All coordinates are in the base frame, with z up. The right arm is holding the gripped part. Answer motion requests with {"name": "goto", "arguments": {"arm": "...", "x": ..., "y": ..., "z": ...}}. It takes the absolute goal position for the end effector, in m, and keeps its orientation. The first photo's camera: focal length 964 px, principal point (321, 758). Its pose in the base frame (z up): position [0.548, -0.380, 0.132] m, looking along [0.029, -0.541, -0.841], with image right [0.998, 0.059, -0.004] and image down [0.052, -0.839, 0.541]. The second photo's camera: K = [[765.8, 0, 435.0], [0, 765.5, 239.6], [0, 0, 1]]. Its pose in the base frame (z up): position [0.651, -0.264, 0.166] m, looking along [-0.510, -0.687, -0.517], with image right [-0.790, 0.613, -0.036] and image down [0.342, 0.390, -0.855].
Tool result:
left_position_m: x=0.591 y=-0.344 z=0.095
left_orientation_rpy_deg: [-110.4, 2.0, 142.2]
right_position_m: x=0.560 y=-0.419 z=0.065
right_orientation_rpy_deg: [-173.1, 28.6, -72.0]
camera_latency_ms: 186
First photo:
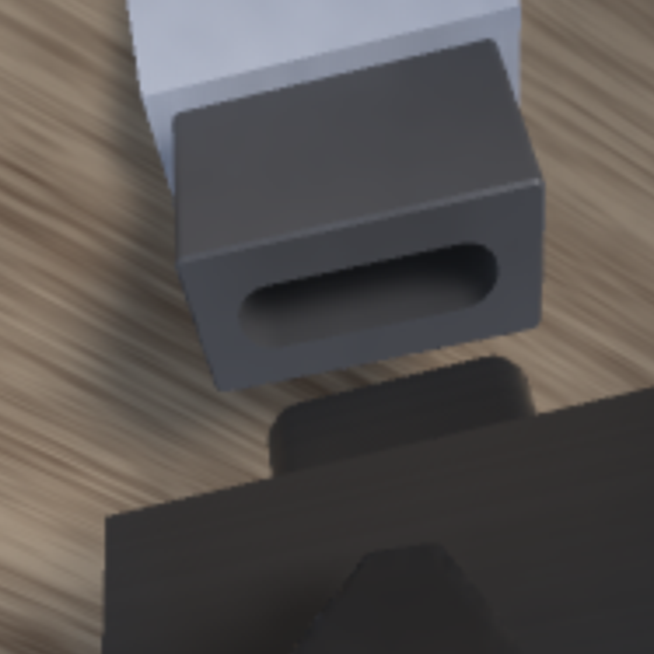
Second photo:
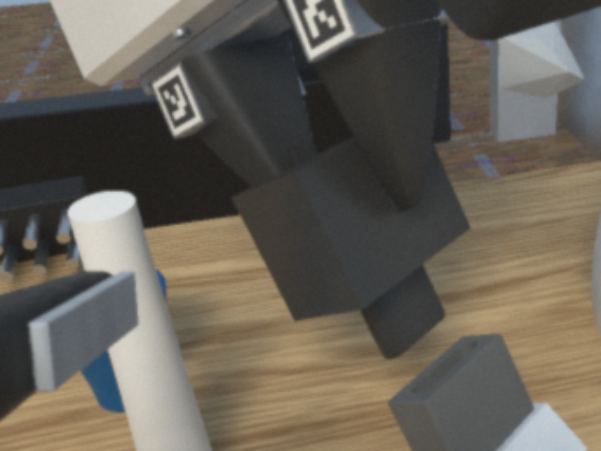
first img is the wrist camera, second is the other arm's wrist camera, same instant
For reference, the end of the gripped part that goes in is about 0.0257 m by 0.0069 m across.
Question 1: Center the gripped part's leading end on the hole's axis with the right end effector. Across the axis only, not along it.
{"name": "goto", "arguments": {"arm": "right", "x": 0.558, "y": -0.415, "z": 0.067}}
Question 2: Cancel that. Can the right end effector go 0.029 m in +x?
{"name": "goto", "arguments": {"arm": "right", "x": 0.589, "y": -0.419, "z": 0.065}}
